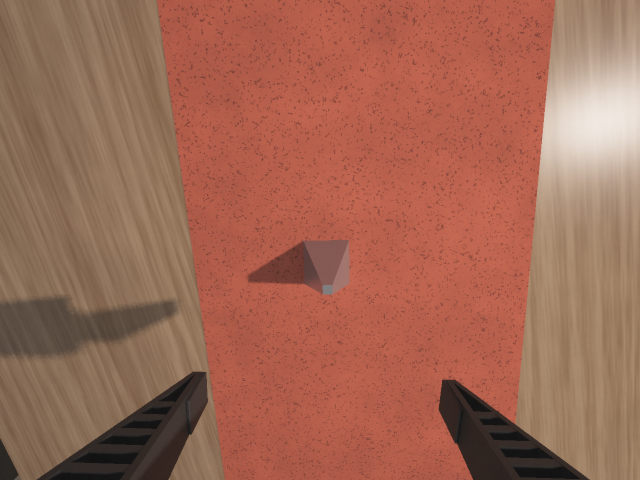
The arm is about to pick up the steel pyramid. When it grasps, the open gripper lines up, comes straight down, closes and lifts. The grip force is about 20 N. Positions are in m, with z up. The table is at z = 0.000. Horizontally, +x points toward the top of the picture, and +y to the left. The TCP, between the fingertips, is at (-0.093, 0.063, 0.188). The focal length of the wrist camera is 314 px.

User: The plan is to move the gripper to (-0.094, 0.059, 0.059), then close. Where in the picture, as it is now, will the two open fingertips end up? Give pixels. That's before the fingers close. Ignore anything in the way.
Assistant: (269, 281) and (386, 285)

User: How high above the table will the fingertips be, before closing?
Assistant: 0.059 m

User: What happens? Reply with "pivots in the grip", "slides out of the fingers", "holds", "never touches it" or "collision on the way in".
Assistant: holds
